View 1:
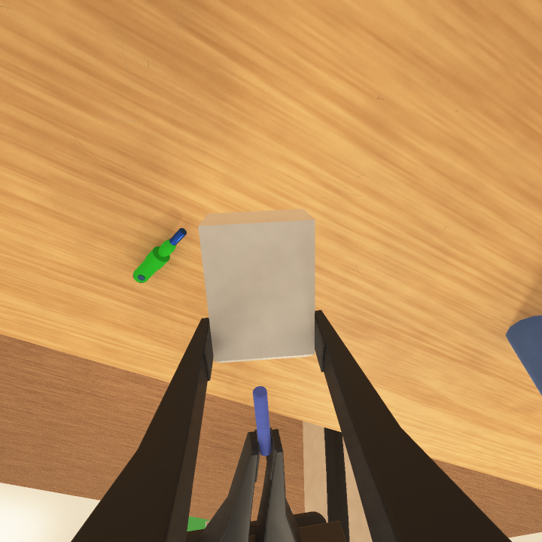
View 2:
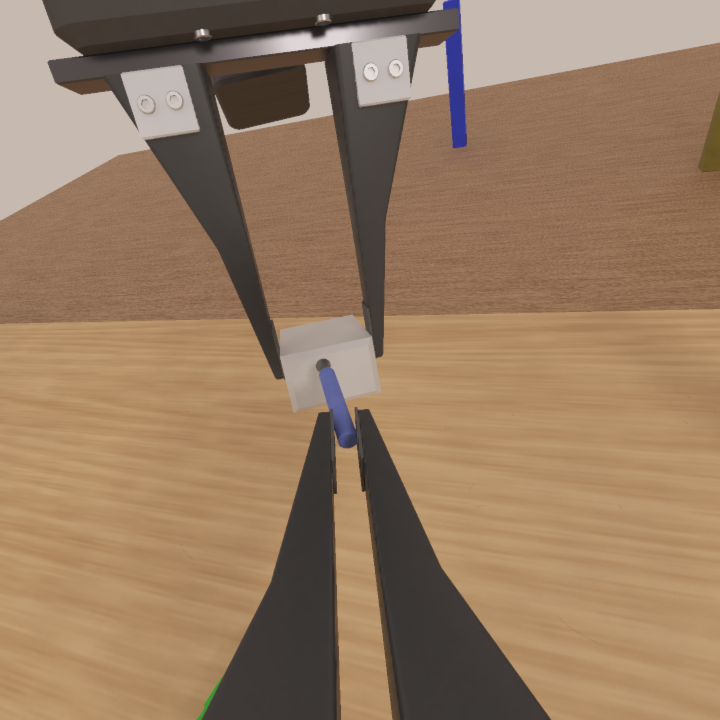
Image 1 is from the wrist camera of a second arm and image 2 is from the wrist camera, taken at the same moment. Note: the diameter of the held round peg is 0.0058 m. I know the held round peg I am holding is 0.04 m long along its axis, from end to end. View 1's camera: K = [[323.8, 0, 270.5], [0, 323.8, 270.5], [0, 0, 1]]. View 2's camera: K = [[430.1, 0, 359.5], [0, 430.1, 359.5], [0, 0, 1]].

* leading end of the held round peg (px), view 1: (259, 390)
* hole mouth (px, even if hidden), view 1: (257, 353)
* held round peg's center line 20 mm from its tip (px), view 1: (262, 422)
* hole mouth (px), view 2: (323, 365)
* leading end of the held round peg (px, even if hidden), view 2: (326, 373)
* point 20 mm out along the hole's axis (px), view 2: (328, 382)
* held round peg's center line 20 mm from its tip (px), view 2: (336, 403)
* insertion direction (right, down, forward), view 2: [-0.17, -0.28, 0.95]
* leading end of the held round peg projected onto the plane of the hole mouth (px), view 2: (322, 361)
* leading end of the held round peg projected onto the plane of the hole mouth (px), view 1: (257, 356)
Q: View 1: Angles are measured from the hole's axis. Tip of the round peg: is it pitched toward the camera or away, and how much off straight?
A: Toward, 10°
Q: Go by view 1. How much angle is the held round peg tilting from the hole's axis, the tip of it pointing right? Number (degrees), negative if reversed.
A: -1
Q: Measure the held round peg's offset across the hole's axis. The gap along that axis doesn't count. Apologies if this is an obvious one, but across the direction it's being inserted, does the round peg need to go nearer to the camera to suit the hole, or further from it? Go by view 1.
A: further
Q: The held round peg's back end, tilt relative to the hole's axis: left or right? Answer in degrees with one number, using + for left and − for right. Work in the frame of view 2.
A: 0
